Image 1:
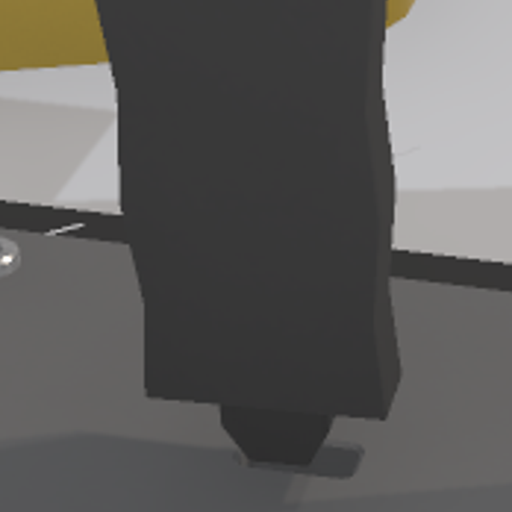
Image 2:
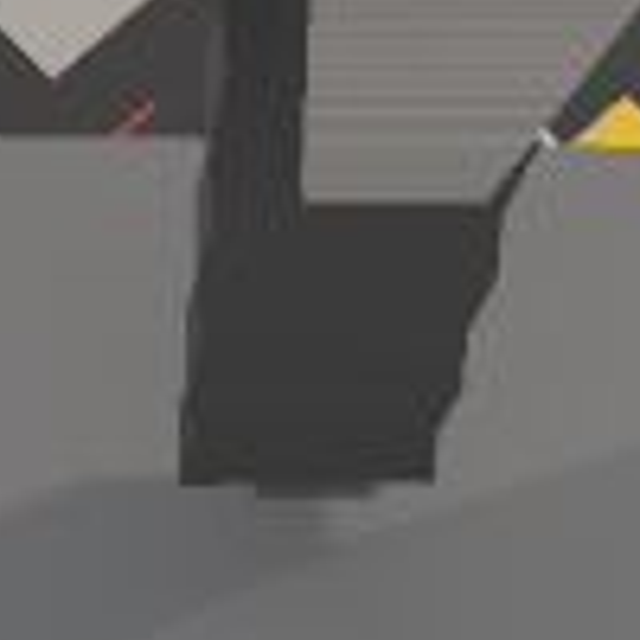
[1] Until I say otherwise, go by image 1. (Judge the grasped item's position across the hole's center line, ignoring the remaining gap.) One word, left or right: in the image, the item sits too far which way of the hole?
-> left
